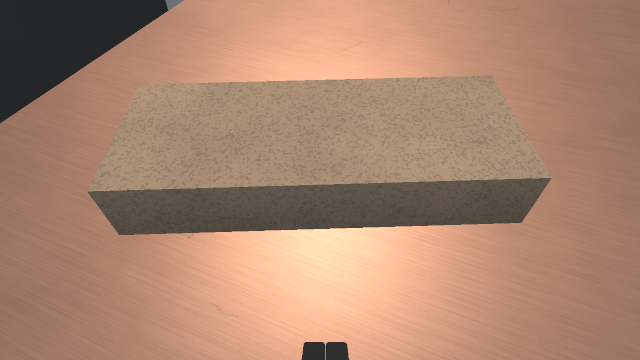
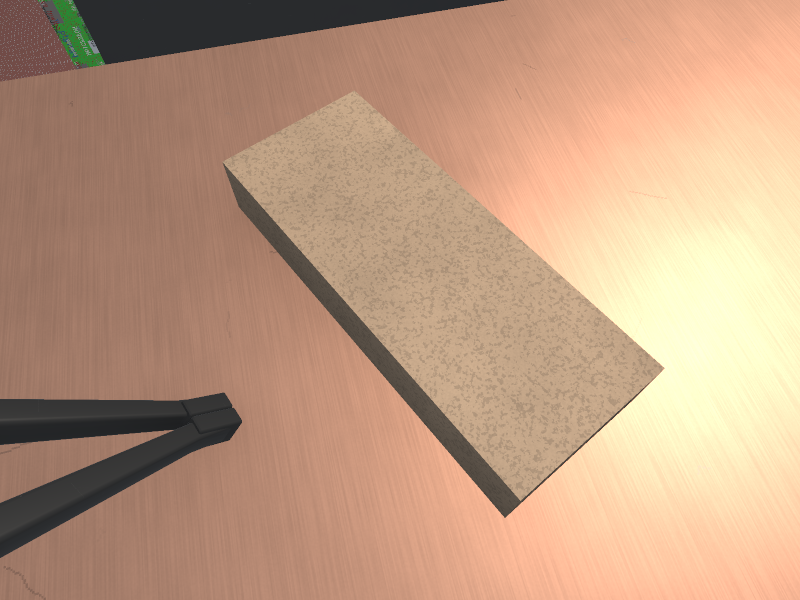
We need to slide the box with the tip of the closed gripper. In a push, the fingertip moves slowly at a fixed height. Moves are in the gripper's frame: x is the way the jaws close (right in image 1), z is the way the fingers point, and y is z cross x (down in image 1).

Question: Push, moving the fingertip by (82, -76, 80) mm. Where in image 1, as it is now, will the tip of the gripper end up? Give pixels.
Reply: (481, 136)

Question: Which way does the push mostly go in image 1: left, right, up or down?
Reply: up

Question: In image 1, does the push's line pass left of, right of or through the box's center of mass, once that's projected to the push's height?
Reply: Right of it

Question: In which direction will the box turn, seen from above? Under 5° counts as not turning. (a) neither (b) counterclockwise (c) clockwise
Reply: b

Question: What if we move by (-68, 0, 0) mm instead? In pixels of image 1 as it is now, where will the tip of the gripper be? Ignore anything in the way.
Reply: (125, 356)
